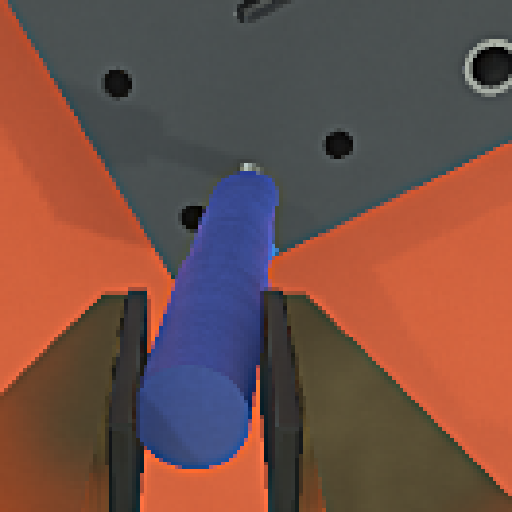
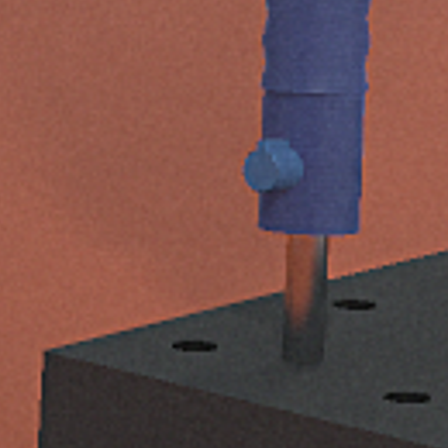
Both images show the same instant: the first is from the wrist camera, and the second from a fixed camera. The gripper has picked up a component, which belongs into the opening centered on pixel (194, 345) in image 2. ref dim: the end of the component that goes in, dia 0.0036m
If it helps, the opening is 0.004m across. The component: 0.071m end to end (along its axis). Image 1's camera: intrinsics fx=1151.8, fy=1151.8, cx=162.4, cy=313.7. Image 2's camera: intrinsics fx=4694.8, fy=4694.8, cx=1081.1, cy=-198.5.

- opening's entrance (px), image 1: [194, 218]
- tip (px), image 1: [249, 174]
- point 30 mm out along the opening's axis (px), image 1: [191, 304]
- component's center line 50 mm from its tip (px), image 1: [215, 317]
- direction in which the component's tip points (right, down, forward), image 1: [0.14, -0.40, 0.90]
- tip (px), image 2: [302, 359]
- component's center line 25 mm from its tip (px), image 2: [315, 71]
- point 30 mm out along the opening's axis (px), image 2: [216, 6]
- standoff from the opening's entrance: 0.3 mm
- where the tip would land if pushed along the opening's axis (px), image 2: [302, 363]
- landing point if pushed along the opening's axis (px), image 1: [249, 173]
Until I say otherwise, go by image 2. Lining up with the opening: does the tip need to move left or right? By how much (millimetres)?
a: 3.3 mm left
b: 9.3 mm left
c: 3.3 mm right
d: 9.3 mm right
b
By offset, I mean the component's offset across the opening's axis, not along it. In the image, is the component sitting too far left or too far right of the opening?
Right
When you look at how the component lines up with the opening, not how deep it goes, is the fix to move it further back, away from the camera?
Yes
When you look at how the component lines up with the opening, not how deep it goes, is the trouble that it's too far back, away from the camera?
No
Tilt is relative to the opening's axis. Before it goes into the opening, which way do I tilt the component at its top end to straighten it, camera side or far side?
Camera side
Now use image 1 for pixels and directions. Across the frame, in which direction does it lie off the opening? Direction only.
right
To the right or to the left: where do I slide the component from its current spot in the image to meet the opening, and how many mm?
To the left, 8.2 mm
